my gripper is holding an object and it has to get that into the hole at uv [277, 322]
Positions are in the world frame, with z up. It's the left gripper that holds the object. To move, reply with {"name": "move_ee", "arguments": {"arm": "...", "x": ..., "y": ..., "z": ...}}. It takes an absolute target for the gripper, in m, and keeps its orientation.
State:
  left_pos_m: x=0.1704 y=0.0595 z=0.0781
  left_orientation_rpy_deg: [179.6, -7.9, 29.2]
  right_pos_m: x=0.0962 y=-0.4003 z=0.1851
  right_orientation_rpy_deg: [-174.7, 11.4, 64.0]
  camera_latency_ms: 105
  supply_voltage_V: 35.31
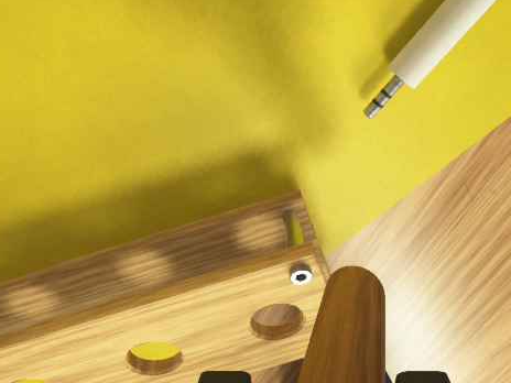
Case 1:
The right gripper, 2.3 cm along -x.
{"name": "move_ee", "arguments": {"arm": "right", "x": 0.0732, "y": -0.4003, "z": 0.1851}}
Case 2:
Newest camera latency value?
105 ms
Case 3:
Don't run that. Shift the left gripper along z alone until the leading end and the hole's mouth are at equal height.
{"name": "move_ee", "arguments": {"arm": "left", "x": 0.1704, "y": 0.0595, "z": 0.0724}}
